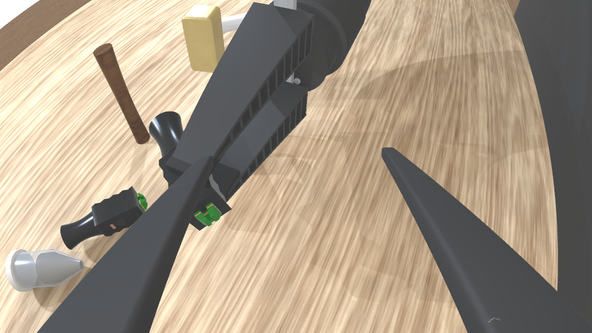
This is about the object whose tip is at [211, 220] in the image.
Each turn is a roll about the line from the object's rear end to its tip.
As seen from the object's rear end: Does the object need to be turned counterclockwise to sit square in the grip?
Yes
